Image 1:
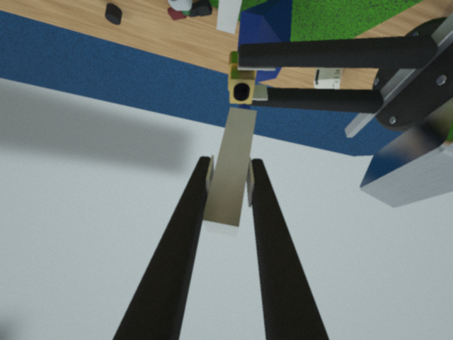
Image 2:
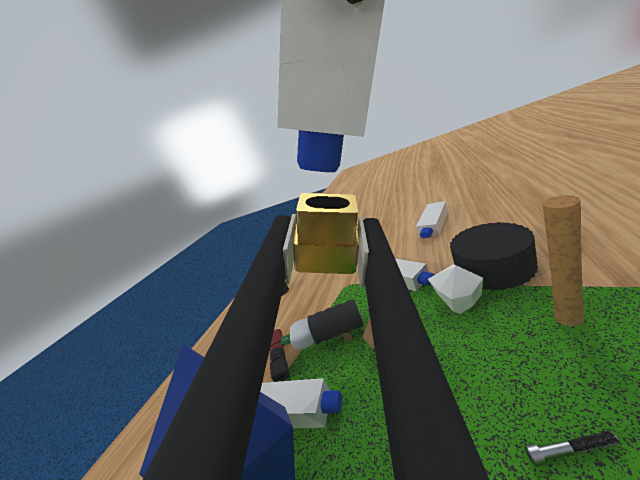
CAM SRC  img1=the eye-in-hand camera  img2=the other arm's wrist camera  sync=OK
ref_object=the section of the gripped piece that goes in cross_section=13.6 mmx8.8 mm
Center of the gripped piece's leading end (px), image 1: x=244, y=110
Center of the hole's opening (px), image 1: x=241, y=92
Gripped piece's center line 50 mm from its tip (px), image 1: x=230, y=179
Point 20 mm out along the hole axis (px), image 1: x=240, y=116
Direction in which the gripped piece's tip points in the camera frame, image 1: [0.19, -0.86, 0.47]
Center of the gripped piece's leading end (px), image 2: x=317, y=169
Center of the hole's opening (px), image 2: x=327, y=202
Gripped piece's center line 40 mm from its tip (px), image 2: x=332, y=10
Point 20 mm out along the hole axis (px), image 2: x=329, y=142
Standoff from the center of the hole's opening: 12.1 mm
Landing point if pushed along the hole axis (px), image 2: x=317, y=204
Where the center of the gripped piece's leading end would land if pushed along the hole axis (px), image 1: x=244, y=96
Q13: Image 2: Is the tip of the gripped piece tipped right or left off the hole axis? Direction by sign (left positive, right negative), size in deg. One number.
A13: 4
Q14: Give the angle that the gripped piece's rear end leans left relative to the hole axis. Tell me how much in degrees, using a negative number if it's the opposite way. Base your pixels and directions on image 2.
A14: -4
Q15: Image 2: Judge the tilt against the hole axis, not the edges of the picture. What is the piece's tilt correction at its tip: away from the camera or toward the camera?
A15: The tip needs 8° away from the camera.
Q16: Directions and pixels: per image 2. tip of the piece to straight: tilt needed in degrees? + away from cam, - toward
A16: +8°
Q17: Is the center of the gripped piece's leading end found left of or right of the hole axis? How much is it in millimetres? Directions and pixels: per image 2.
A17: Left, 3.4 mm
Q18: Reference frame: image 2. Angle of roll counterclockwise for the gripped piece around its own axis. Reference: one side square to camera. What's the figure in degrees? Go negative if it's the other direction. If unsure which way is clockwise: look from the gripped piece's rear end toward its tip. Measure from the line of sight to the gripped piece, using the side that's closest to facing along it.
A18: -1
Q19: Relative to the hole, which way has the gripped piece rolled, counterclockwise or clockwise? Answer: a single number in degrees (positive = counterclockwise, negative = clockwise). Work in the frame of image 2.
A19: 0
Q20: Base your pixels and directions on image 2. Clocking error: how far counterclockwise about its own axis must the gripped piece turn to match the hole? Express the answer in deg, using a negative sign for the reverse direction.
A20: 0
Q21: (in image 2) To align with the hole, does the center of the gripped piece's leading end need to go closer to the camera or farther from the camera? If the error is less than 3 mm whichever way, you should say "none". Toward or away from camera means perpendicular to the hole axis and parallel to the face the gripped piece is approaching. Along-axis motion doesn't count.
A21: none
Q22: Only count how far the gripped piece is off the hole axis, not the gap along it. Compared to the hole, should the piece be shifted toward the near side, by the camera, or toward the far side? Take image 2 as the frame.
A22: Toward the far side, 2.2 mm.
